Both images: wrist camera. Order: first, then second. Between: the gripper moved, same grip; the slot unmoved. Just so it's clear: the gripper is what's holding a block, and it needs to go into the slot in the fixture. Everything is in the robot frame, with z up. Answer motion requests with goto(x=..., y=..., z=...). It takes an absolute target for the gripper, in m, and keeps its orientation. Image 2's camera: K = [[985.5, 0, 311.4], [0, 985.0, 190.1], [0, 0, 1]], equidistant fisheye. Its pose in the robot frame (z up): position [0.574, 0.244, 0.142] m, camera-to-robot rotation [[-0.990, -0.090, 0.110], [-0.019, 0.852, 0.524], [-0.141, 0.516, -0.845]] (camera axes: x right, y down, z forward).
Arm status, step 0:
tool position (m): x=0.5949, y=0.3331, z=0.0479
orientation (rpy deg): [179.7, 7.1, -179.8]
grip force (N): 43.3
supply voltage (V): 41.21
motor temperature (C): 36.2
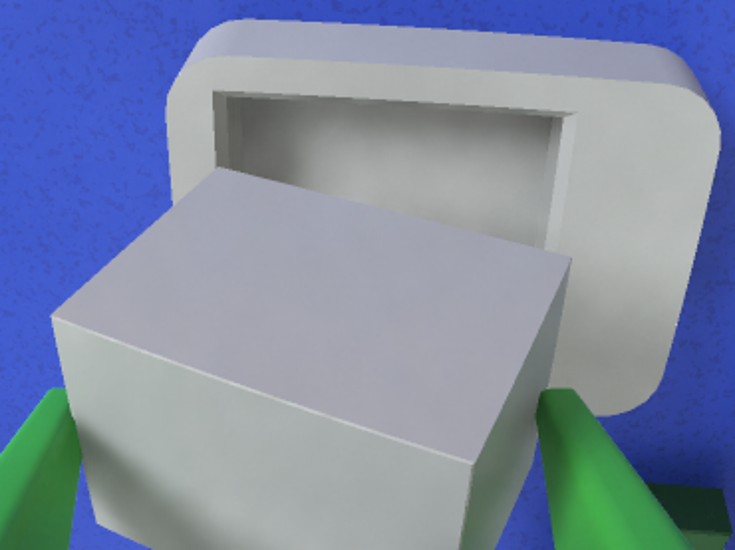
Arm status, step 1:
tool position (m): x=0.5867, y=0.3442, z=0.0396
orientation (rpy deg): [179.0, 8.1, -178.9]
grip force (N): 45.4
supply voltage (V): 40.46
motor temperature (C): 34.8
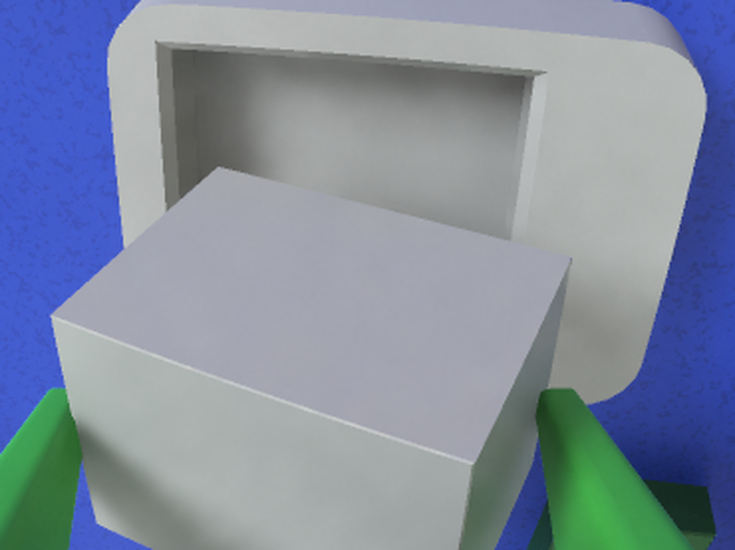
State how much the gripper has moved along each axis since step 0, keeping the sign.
x=-0.0082, y=0.0111, z=-0.0083
